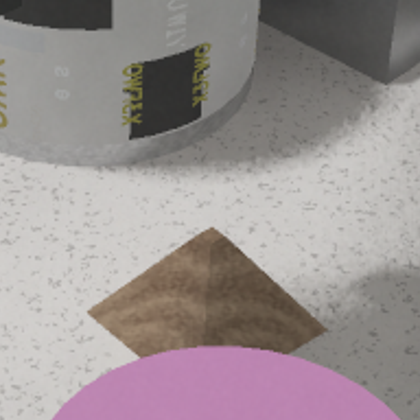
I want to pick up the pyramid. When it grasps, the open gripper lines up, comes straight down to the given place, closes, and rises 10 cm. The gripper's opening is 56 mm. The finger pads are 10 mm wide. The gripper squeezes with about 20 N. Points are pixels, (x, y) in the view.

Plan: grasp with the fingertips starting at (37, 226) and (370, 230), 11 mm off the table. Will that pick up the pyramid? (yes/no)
no
